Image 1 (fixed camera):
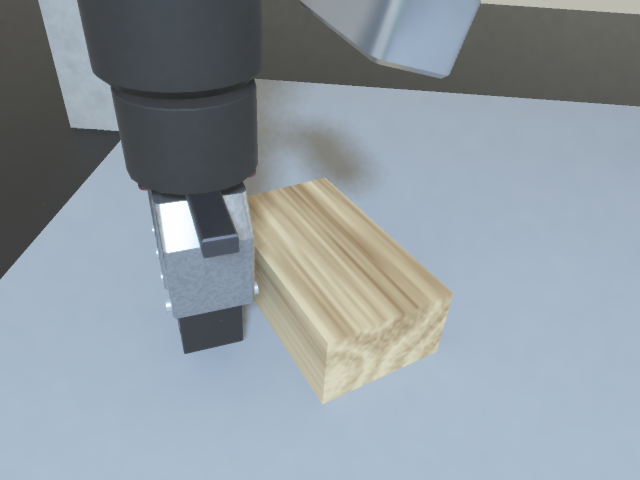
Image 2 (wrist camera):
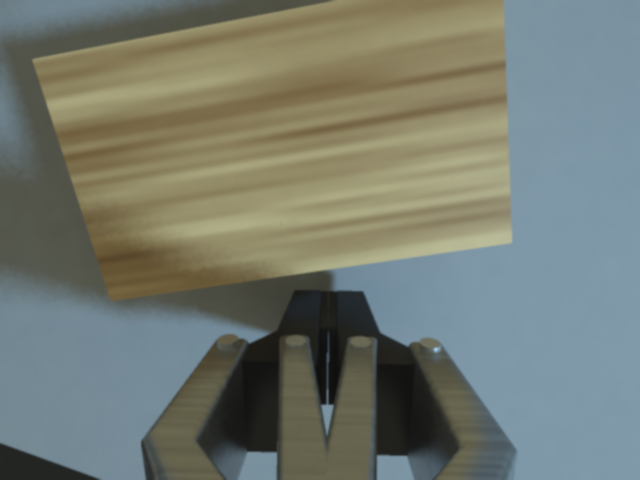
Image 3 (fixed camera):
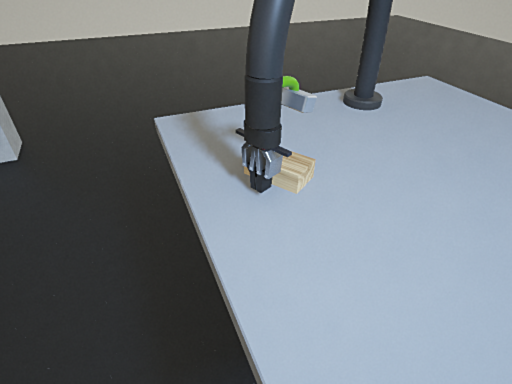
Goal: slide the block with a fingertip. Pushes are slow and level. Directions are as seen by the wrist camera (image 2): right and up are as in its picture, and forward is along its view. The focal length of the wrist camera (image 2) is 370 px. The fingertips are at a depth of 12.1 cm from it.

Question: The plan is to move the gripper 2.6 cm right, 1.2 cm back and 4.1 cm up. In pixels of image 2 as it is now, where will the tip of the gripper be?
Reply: [417, 192]

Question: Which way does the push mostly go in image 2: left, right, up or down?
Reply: up

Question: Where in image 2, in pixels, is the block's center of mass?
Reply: [290, 153]

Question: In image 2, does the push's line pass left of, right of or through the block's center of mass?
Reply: Right of it

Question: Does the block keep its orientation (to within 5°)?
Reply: No.

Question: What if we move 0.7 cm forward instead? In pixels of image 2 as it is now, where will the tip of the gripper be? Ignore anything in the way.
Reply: [327, 319]

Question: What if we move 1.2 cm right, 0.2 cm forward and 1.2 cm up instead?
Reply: [364, 285]
